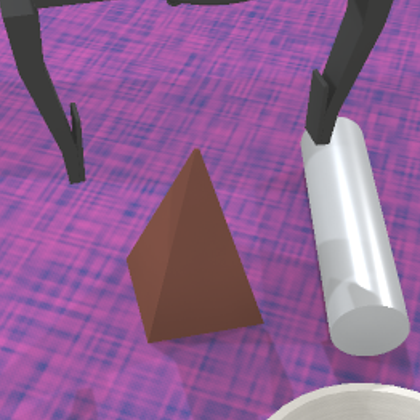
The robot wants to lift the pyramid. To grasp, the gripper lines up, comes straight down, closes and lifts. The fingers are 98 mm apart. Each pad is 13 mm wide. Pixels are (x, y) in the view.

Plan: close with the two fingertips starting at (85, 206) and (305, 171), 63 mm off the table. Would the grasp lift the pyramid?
Yes
